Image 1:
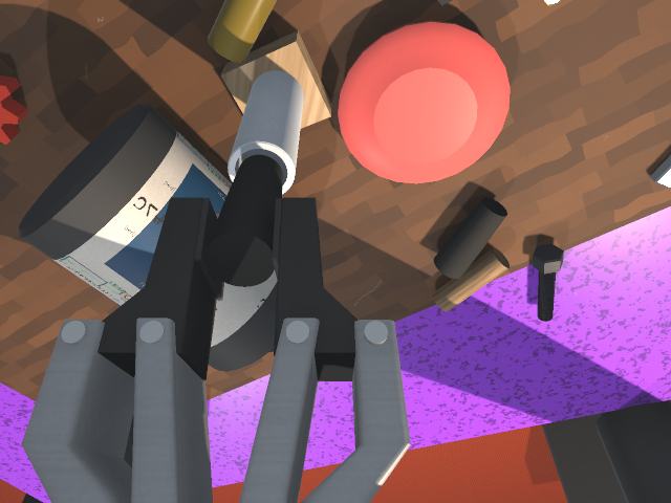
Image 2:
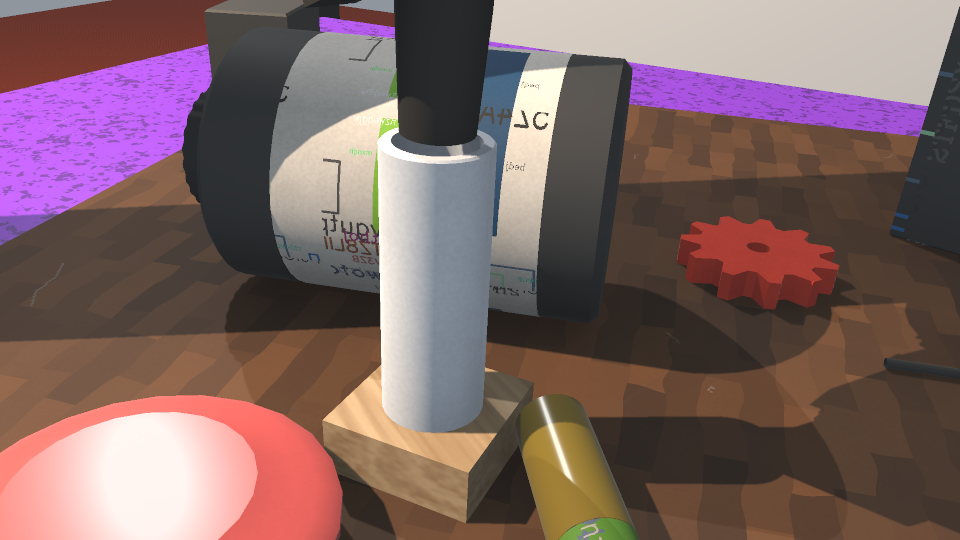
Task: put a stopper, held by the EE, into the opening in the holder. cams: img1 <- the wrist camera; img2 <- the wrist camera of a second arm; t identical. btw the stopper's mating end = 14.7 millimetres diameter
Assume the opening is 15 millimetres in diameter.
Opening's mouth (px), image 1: (261, 172)
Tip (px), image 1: (260, 174)
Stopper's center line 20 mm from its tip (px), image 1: (251, 213)
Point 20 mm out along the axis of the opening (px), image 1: (252, 213)
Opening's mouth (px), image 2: (437, 140)
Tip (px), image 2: (437, 131)
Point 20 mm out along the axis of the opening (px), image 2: (440, 12)
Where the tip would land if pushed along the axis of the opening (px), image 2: (437, 140)
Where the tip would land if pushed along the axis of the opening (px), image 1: (261, 171)
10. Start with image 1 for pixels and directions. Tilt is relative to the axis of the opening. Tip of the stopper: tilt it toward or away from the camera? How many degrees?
Toward, 2.5°
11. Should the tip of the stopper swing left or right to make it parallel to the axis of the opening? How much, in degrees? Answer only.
0.6° left
